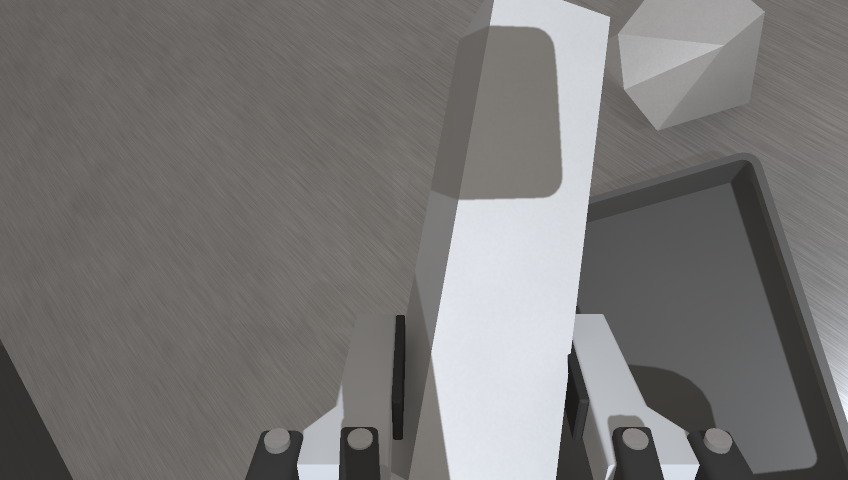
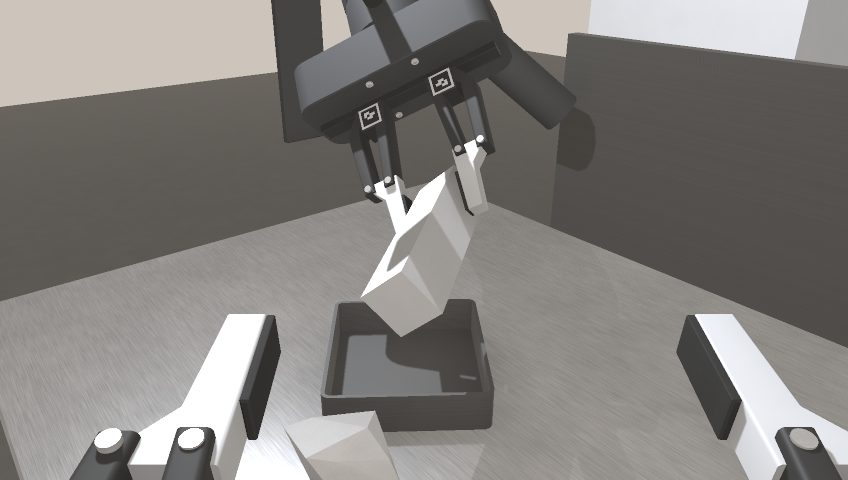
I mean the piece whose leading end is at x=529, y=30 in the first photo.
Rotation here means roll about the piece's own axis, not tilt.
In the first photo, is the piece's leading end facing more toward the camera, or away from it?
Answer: away

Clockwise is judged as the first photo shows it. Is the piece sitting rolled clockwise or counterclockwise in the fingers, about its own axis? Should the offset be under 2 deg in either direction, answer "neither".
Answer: clockwise

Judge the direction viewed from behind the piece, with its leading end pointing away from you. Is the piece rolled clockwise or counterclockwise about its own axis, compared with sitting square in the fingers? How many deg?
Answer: 15 deg clockwise

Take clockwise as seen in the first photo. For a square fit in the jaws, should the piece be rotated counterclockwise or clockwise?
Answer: counterclockwise
